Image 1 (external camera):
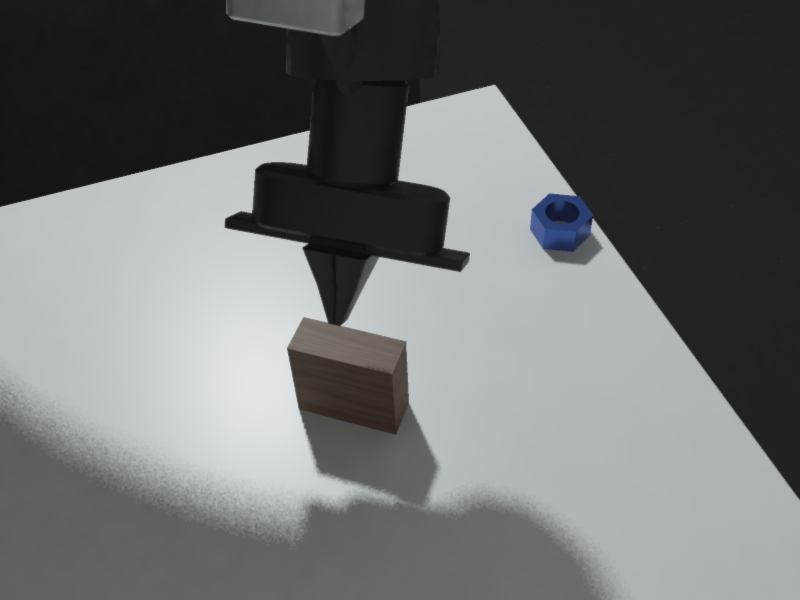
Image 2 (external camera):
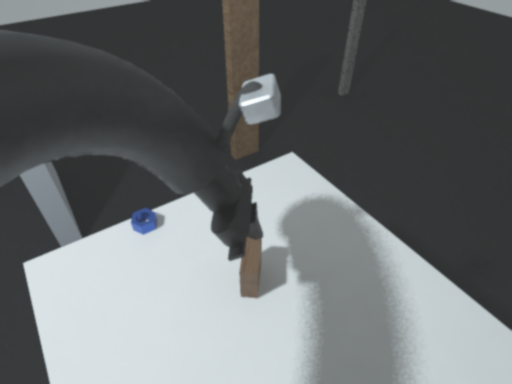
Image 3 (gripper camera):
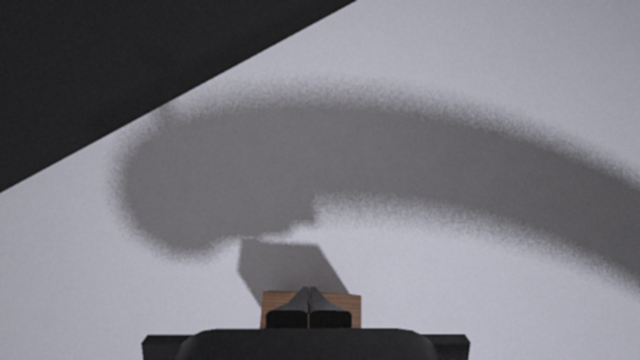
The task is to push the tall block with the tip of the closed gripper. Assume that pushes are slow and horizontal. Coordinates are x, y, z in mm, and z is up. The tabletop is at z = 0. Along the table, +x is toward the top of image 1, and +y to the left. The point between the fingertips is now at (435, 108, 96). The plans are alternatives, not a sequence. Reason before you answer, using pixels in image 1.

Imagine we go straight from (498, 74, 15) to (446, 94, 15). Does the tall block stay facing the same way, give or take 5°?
Center of mass: (350, 376)
Path: (404, 328) to (372, 393)
Looking along the push, its line passes 12 mm left of the center of mass.
Pushing on the left turns it clockwise.
Answer: No.

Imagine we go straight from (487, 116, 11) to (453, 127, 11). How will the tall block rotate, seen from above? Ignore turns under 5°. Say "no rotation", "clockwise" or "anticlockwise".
Center of mass: (350, 376)
Path: (340, 346) to (320, 388)
Looking along the push, its line passes 22 mm right of the center of mass.
Pushing on the right turns it counterclockwise.
Answer: anticlockwise

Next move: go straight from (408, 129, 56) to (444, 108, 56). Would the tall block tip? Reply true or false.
Center of mass: (350, 376)
Path: (305, 405) to (343, 354)
The push is 56 mm up, and the edge of the base is 14 mm past the center of mass.
Tipping takes table friction over about 0.2, and most tables have more.
Answer: true

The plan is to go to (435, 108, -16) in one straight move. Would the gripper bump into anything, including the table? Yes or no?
Path of the gripper's tip: (337, 322) to (352, 435)
Height above the table: 96 mm to -16 mm
After 33 mm, a finger hits the tall block at (347, 353).
Answer: Yes

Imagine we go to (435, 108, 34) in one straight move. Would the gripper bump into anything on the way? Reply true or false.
Path of the gripper's tip: (337, 322) to (346, 388)
Height above the table: 96 mm to 34 mm
After 32 mm, a finger hits the tall block at (347, 353).
Answer: true

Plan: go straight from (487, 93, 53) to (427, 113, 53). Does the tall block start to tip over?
Center of mass: (350, 376)
Path: (370, 303) to (334, 380)
The push is 53 mm up, and the edge of the base is 13 mm past the center of mass.
Tipping takes table friction over about 0.2, and most tables have more.
Answer: Yes.

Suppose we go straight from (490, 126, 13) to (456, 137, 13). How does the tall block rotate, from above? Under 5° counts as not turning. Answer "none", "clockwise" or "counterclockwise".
Center of mass: (350, 376)
Path: (324, 342) to (304, 383)
Looking along the push, its line passes 32 mm right of the center of mass.
Pushing on the right turns it counterclockwise.
Answer: counterclockwise

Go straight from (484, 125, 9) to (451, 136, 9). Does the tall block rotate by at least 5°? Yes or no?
Center of mass: (350, 376)
Path: (327, 352) to (307, 393)
Looking along the push, its line passes 29 mm right of the center of mass.
Pushing on the right turns it counterclockwise.
Answer: Yes
